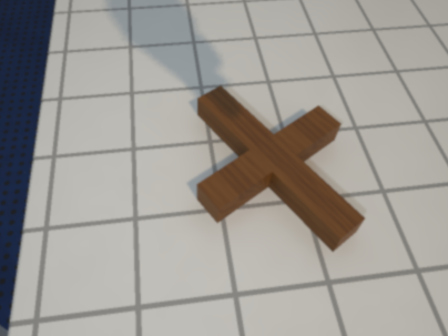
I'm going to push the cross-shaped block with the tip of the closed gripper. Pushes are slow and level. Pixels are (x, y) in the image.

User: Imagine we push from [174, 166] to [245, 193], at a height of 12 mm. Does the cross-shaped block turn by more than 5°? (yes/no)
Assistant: yes
